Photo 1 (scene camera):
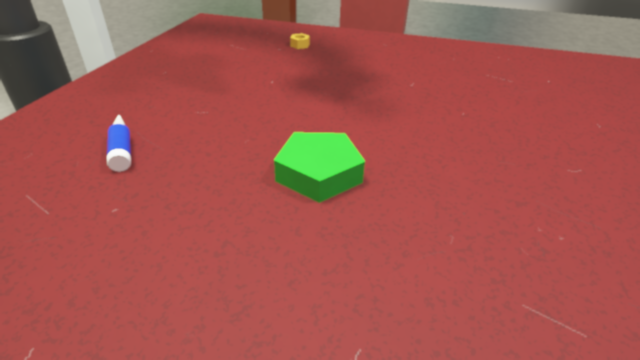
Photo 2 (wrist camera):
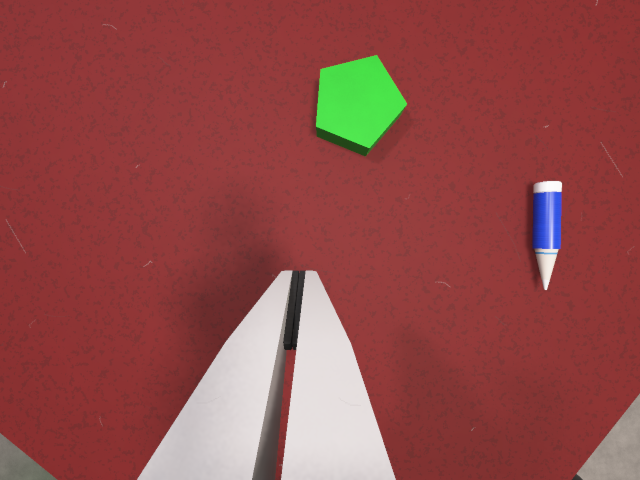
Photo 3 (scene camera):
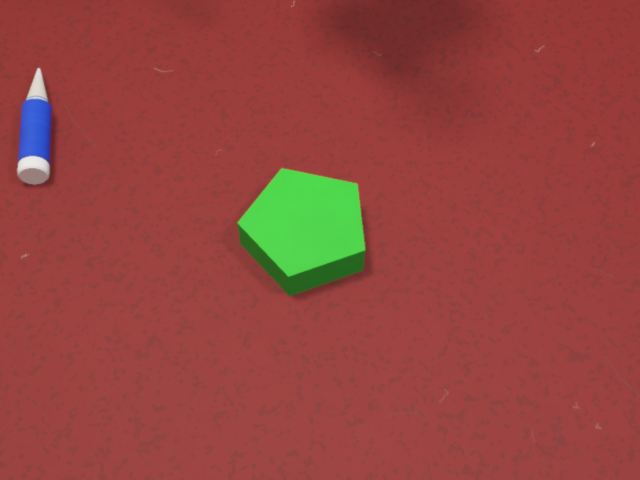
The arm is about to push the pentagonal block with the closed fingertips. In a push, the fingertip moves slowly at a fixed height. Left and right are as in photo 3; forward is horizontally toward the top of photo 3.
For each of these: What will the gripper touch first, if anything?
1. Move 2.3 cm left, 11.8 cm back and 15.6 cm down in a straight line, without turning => The pentagonal block
